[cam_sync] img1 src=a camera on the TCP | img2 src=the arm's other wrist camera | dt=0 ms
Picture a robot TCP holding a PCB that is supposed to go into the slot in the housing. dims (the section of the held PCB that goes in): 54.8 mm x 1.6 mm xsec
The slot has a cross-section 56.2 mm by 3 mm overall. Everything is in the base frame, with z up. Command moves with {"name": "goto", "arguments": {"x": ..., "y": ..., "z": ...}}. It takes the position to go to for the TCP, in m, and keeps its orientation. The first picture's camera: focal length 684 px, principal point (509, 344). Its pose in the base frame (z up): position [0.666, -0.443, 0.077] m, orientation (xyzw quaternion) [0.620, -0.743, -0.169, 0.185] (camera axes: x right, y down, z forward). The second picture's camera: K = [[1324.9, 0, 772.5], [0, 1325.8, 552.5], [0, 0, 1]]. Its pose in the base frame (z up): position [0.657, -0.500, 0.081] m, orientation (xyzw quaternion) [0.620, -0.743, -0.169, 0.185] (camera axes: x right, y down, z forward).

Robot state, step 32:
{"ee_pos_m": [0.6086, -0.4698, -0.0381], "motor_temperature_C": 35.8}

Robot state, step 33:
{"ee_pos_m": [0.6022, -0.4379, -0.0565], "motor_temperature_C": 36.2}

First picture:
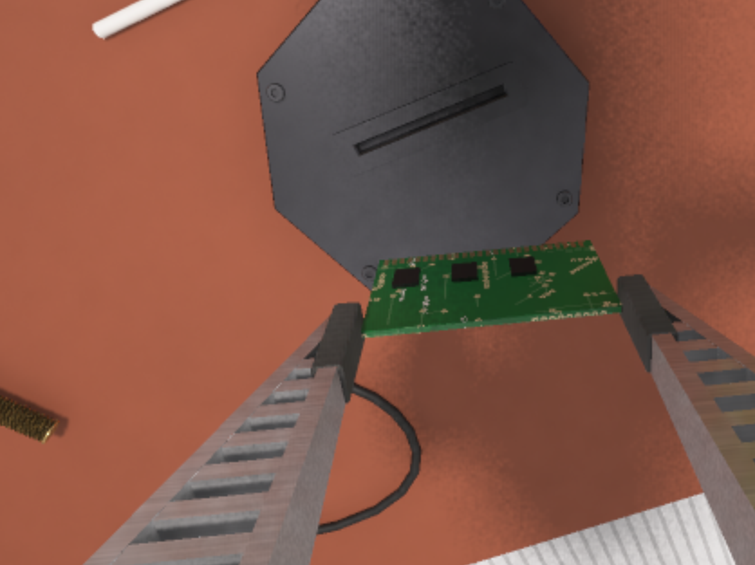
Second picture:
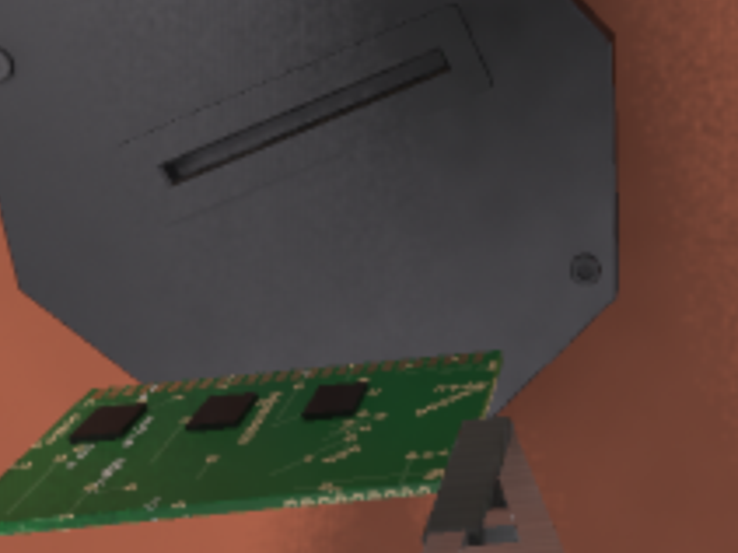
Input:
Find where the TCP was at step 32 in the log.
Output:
[0.6086, -0.4698, -0.0381]
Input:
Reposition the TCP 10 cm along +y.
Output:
{"name": "goto", "arguments": {"x": 0.6022, "y": -0.3379, "z": -0.0565}}
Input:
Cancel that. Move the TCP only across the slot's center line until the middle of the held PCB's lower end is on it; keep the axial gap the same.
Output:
{"name": "goto", "arguments": {"x": 0.6225, "y": -0.4248, "z": -0.0565}}
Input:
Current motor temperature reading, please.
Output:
36.2 C
